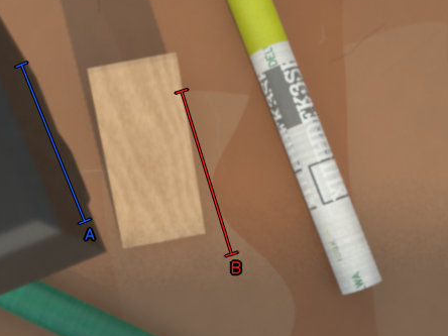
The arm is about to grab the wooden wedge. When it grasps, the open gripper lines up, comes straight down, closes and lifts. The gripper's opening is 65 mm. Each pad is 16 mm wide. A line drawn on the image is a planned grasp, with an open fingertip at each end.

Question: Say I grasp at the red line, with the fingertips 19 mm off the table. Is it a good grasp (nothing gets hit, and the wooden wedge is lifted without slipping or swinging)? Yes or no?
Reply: No
